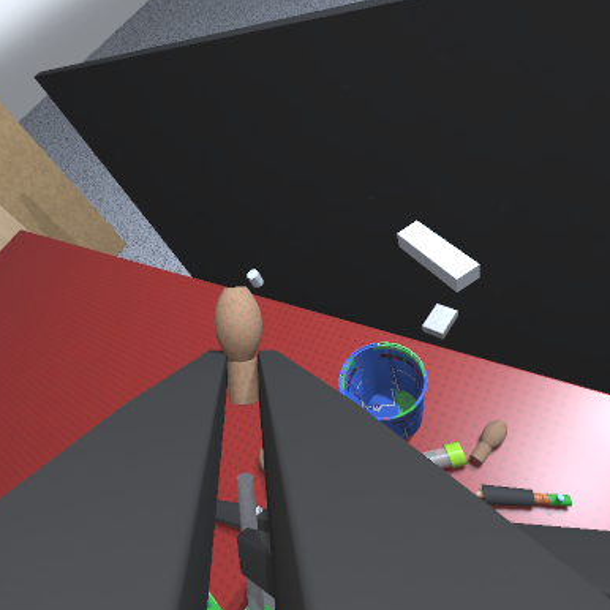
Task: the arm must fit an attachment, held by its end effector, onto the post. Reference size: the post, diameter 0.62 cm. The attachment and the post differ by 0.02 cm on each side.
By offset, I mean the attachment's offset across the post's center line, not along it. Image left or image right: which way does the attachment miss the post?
Image right
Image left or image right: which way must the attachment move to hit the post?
Image left
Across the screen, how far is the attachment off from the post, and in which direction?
2.6 mm to the right
